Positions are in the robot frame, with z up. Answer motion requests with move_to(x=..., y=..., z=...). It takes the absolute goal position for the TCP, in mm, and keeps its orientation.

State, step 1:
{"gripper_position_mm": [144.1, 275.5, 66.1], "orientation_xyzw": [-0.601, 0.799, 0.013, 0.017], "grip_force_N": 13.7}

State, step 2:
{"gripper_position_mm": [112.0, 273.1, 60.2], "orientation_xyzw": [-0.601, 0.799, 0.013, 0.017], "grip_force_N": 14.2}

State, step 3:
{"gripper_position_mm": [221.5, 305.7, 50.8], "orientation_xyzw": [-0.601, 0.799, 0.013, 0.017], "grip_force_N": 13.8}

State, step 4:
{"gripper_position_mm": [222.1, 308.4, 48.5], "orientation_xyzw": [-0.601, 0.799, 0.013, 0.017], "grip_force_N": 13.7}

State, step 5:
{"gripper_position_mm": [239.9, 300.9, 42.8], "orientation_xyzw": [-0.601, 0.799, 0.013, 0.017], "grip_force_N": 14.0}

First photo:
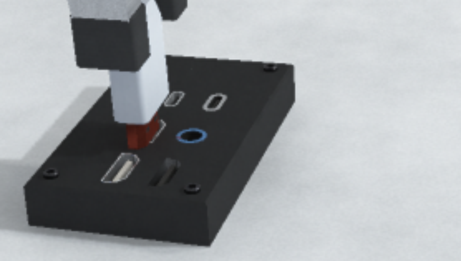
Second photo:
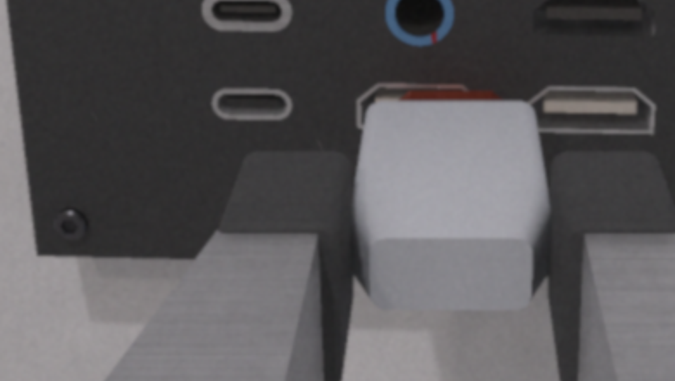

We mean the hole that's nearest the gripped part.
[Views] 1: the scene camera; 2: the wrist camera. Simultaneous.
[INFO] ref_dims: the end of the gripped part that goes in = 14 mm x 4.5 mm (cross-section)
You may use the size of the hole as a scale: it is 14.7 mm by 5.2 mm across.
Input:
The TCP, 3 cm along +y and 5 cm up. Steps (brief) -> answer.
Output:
Now at [239.9, 300.9, 42.8]
Move by [0.0, 30.0, 50.0]
x: 239.9 + 0.0 = 239.9
y: 300.9 + 30.0 = 330.9
z: 42.8 + 50.0 = 92.8
Answer: move_to(x=239.9, y=330.9, z=92.8)

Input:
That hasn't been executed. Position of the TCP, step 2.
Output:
[112.0, 273.1, 60.2]
